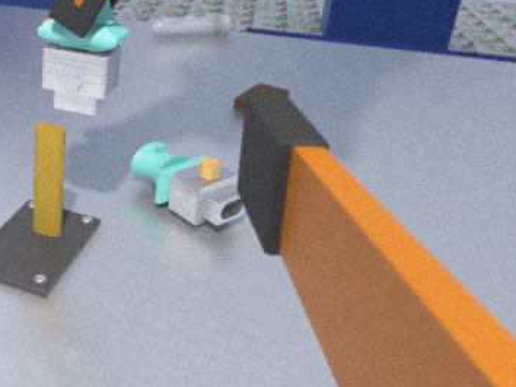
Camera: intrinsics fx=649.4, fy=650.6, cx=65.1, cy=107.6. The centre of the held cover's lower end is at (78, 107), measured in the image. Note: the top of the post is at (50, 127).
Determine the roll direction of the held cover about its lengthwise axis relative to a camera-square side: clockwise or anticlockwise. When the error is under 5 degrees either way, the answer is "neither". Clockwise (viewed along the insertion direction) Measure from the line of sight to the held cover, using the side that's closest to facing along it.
clockwise

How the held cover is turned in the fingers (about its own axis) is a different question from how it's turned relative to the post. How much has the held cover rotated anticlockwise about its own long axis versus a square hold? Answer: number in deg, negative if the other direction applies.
0

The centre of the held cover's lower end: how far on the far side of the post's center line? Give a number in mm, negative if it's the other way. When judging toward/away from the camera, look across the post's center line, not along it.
4

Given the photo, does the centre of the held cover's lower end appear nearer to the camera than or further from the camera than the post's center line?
further
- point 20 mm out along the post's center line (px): (51, 86)
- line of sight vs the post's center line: 65 degrees
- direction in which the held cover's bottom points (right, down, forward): [-0.05, 0.93, 0.36]
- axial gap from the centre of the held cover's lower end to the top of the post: 9 mm
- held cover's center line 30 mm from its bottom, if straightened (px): (82, 44)
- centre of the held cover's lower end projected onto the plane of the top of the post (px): (78, 124)
